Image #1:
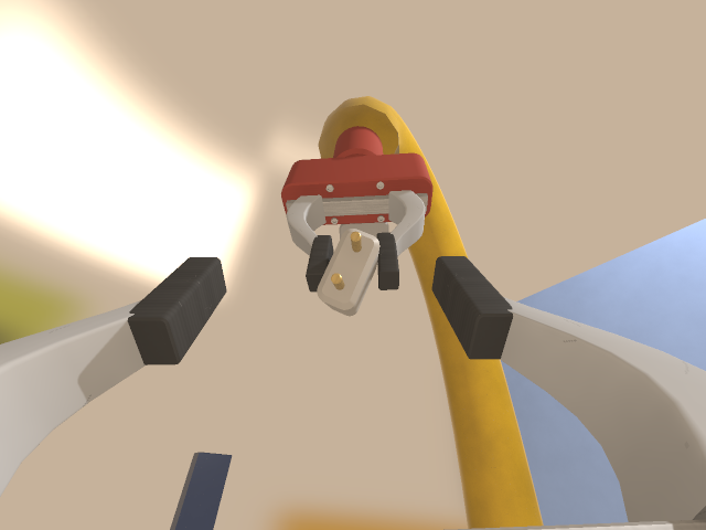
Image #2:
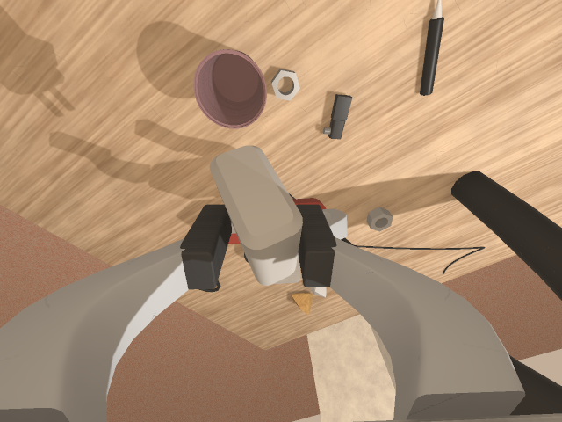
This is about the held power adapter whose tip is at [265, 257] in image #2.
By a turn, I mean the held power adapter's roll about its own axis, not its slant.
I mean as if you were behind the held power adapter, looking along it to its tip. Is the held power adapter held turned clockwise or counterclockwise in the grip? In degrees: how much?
counterclockwise, 25°
